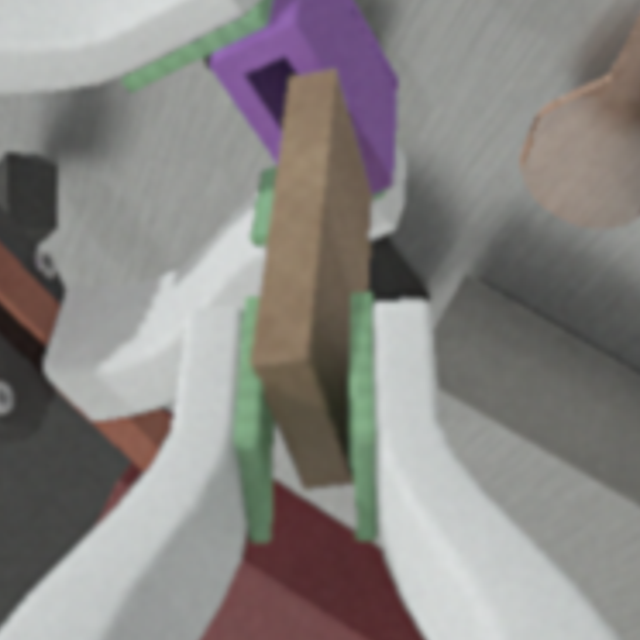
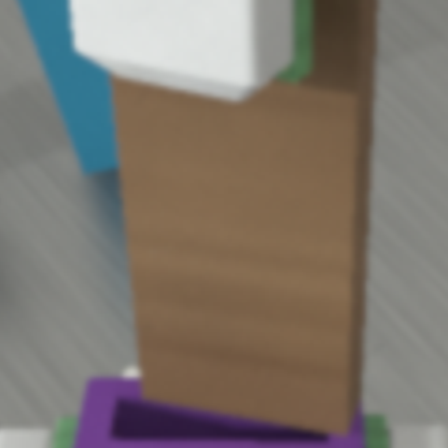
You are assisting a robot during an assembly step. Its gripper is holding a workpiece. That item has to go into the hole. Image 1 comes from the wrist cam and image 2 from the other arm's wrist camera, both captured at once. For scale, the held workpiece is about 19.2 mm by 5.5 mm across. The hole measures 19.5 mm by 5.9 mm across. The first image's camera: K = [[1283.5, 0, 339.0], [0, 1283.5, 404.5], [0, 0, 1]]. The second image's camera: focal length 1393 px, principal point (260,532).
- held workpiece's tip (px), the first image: (333,138)
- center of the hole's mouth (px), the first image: (305,127)
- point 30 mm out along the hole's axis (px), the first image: (284,296)
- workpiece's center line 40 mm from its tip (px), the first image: (310,376)
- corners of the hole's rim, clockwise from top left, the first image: (242,74), (285,55), (364,176), (323,193)
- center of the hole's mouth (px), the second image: (220,419)
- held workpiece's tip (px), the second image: (251,400)
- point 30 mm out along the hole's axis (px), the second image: (205,110)
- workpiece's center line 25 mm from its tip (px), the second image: (244,151)
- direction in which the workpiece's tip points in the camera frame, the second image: [0.02, 0.71, 0.70]
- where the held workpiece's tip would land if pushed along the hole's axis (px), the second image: (252,403)
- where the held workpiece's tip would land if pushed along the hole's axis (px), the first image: (333,136)
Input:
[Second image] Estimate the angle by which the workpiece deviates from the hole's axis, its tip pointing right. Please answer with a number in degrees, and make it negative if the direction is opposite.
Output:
0
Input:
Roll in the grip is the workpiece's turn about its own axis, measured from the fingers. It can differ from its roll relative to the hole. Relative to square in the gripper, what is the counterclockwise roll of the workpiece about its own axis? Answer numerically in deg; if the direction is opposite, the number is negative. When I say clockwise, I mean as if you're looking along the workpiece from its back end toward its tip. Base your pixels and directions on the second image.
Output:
12
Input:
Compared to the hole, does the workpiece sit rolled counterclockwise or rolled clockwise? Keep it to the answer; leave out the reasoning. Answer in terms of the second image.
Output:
clockwise
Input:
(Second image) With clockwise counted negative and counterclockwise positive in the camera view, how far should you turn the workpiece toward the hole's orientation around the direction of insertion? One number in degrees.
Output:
+15°
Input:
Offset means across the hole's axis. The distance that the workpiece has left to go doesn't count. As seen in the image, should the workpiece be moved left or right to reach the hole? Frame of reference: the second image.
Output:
Left
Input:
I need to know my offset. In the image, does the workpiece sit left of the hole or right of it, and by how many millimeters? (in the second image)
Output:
Right of it, 2.9 mm
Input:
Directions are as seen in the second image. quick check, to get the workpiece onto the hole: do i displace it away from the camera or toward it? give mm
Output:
toward the camera, 2.2 mm
